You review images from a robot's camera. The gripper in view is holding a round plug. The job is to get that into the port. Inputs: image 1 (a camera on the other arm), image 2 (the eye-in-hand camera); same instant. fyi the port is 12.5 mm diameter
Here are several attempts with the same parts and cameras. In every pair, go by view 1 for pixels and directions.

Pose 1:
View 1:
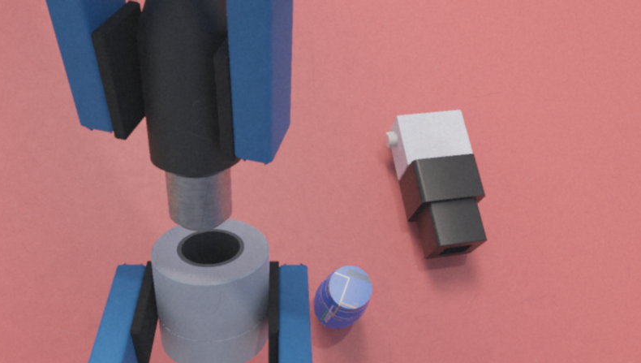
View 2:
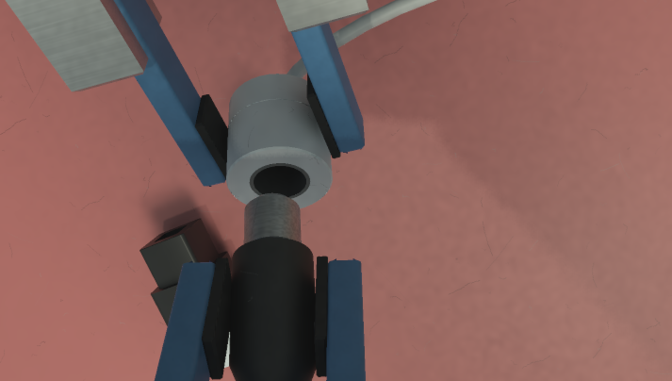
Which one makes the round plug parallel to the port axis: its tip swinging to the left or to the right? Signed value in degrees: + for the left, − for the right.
0

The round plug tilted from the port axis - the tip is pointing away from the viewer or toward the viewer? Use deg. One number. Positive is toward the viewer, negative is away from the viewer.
0

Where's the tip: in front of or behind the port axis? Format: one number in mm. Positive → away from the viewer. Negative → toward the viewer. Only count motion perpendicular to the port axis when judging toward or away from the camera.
-7

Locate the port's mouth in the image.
(210, 247)

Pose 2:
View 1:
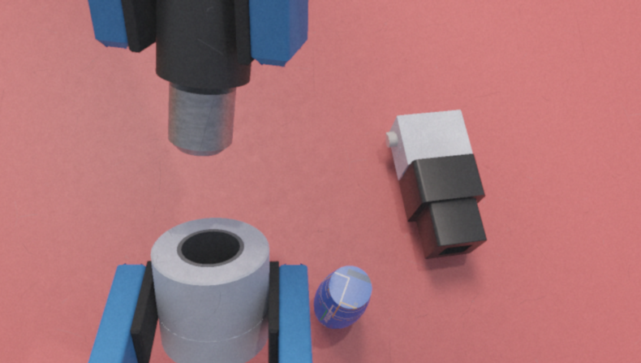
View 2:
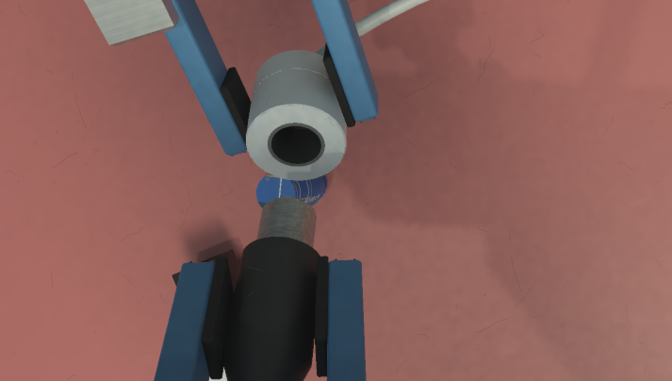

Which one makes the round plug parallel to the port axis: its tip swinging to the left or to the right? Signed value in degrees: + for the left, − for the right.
-6

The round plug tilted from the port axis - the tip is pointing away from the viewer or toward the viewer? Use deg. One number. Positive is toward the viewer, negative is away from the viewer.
2

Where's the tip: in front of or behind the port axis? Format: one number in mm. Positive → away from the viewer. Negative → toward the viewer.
-2

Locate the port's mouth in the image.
(210, 247)

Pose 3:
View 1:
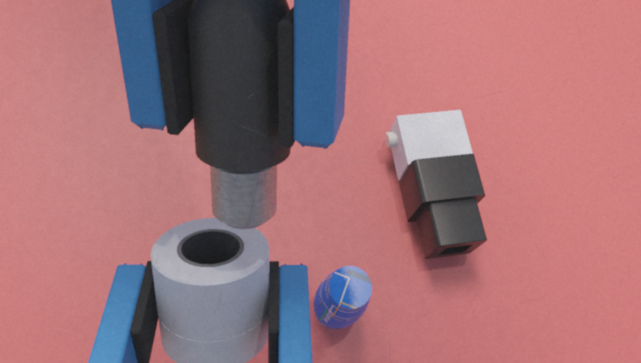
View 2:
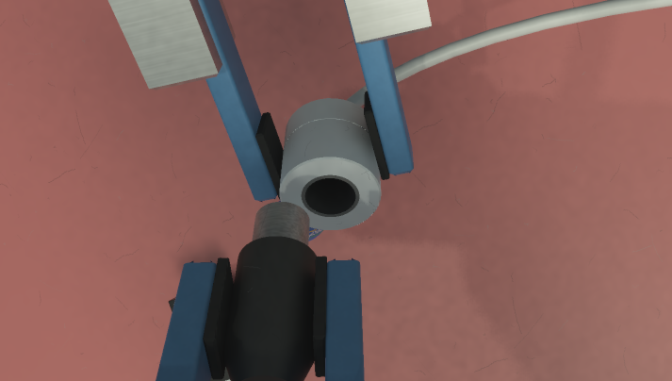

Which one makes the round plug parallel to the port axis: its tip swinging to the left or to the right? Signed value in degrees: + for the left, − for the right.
0

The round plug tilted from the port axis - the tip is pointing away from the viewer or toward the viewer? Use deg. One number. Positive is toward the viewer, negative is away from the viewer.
0

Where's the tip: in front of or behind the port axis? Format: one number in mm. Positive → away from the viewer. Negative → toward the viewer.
-11

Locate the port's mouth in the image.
(210, 247)

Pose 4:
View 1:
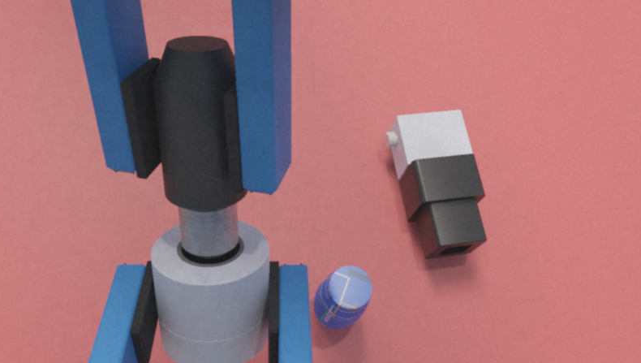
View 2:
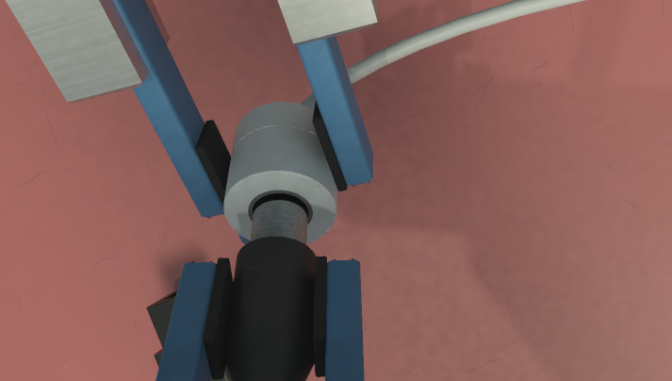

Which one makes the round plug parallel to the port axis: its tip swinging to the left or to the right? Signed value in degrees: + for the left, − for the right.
0

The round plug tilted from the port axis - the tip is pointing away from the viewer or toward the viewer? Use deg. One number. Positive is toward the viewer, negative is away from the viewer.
0

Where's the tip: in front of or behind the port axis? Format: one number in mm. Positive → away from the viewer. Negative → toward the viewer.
0

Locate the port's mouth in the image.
(210, 247)

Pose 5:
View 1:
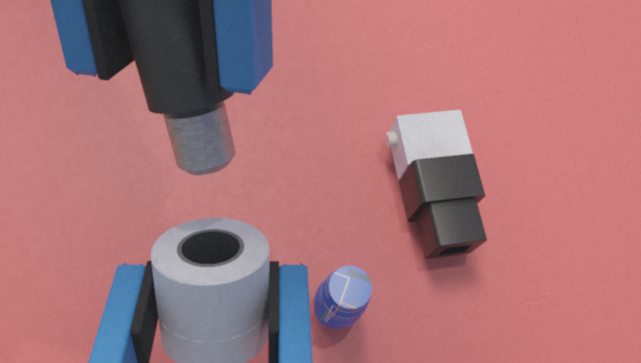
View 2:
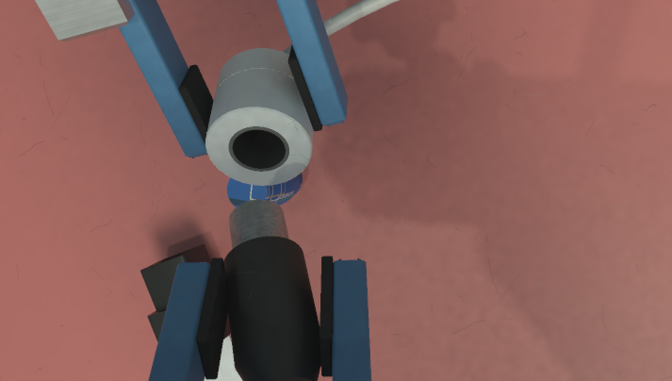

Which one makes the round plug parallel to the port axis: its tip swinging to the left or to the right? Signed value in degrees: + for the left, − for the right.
10

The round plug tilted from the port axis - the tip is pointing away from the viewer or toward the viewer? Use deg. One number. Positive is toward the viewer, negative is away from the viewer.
6

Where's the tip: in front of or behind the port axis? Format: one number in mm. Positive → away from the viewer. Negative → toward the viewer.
2

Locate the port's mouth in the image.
(210, 247)

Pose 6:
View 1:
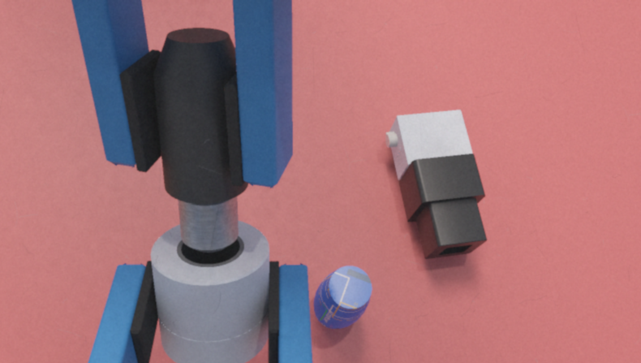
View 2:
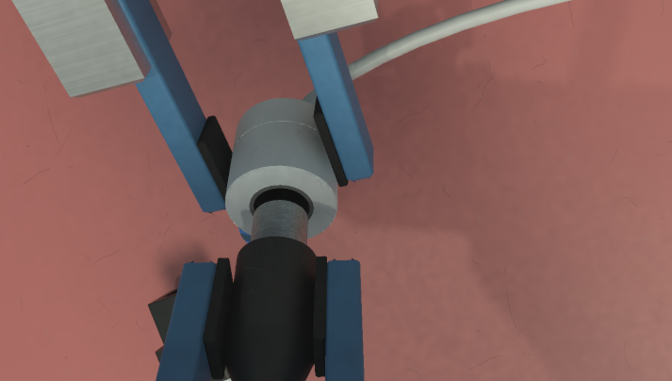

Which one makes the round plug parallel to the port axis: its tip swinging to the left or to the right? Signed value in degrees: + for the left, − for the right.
0

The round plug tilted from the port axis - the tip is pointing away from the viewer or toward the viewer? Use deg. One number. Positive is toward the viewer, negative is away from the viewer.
0

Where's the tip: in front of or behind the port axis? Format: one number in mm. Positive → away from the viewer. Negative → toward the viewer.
0

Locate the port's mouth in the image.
(210, 247)
